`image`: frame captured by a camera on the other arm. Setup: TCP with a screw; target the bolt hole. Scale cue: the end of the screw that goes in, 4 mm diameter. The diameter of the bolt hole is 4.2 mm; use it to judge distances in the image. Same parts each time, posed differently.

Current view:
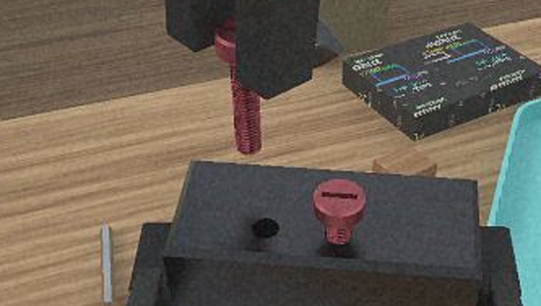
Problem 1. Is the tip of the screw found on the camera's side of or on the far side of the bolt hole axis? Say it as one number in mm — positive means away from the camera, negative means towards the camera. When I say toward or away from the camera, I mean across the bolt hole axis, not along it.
9.0

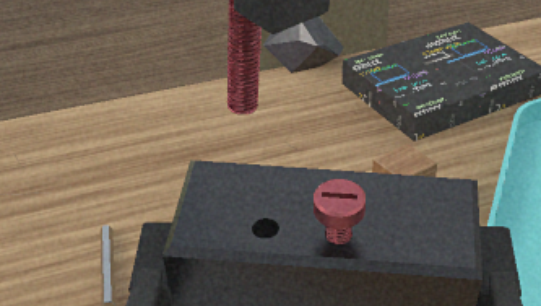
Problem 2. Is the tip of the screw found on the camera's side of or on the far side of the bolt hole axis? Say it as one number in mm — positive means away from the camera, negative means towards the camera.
-1.5

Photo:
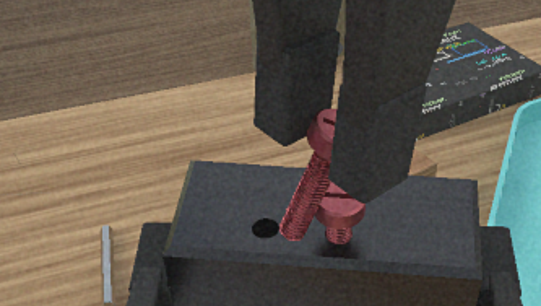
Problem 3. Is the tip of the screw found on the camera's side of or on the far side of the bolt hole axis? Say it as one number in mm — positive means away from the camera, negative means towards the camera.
-4.6

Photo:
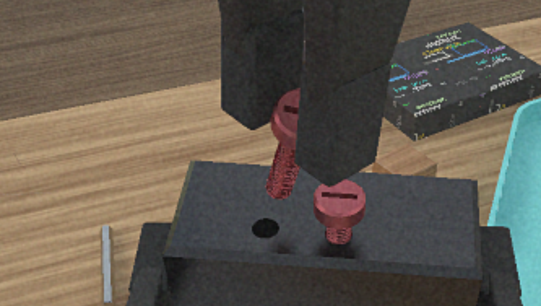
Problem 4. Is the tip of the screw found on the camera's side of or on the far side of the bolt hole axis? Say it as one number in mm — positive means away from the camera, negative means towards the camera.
1.8

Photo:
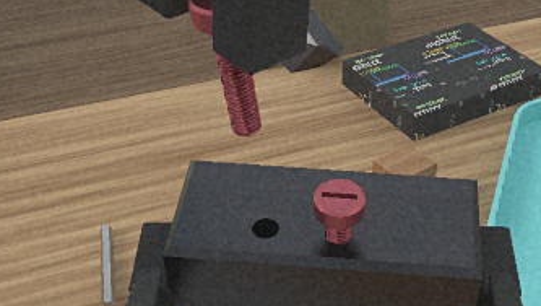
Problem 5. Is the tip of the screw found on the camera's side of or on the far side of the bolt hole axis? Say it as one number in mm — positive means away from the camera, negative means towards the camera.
-1.4

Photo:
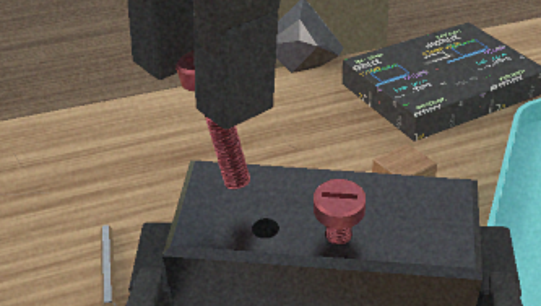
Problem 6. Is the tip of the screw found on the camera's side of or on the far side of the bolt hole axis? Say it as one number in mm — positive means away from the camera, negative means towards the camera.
4.5

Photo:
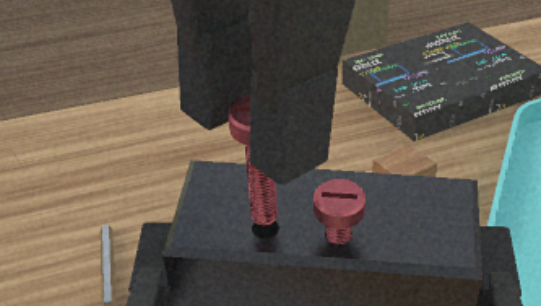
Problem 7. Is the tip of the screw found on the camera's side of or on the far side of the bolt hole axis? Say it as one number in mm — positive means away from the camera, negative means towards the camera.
0.0

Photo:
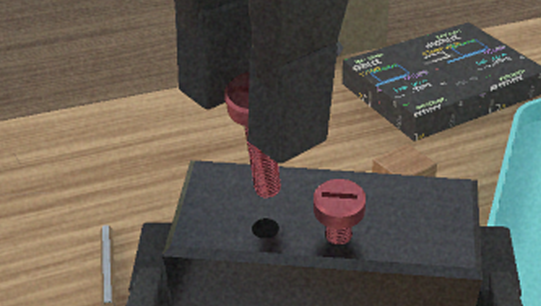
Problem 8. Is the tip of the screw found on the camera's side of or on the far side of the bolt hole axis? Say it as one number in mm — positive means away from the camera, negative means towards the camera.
3.2
